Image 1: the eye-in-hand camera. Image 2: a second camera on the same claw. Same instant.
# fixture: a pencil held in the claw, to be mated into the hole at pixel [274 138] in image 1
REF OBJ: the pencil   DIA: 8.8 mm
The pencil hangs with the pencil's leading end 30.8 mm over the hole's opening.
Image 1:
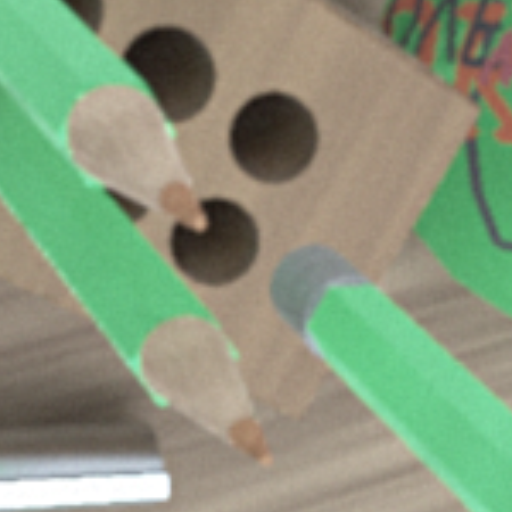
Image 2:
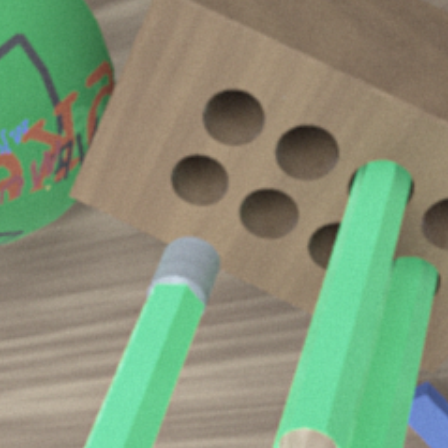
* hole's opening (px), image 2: (199, 180)
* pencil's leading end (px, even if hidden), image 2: (193, 257)

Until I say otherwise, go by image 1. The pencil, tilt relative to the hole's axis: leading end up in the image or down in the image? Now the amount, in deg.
1.9° down

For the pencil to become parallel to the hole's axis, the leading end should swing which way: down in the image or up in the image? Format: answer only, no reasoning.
up
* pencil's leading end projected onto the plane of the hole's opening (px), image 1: (210, 184)
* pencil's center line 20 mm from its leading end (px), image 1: (382, 355)
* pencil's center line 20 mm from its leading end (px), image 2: (160, 341)
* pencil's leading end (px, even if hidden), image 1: (309, 284)

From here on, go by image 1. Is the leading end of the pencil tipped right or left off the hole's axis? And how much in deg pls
0.5° right
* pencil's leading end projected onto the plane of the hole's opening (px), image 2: (238, 153)
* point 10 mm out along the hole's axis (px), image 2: (185, 211)

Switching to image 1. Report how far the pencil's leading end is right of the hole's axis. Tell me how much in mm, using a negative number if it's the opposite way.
-8

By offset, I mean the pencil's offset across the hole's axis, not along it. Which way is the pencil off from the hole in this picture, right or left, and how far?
Left, 8 mm
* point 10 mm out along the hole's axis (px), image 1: (306, 167)

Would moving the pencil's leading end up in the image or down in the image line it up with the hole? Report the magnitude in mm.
4 mm up

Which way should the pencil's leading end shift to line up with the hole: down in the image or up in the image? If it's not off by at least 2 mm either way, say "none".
up
